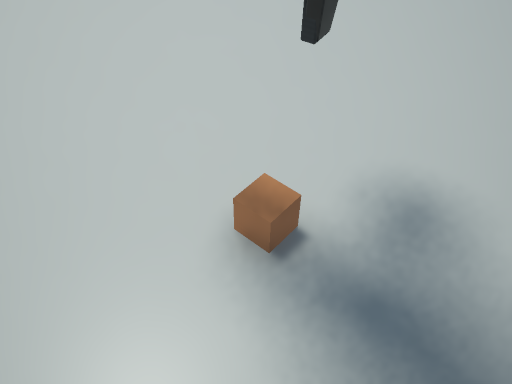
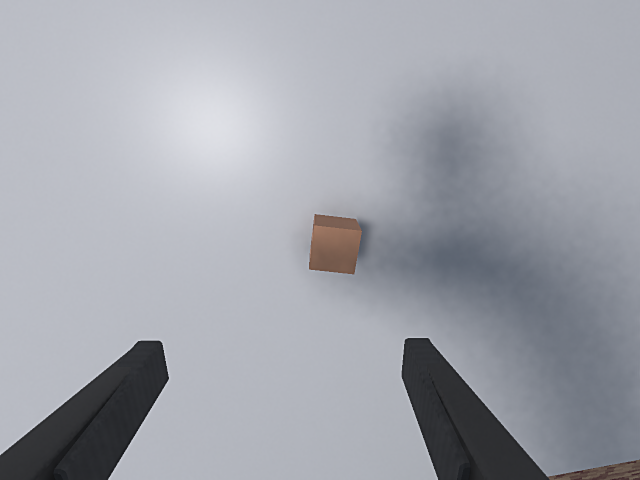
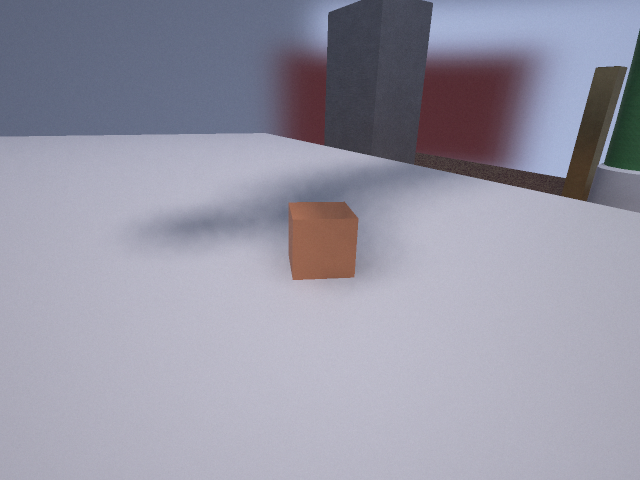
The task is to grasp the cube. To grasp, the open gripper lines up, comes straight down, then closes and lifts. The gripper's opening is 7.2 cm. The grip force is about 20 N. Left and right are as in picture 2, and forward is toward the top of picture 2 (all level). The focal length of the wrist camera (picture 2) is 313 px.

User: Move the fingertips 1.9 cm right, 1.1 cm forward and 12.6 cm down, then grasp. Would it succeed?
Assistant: Yes.
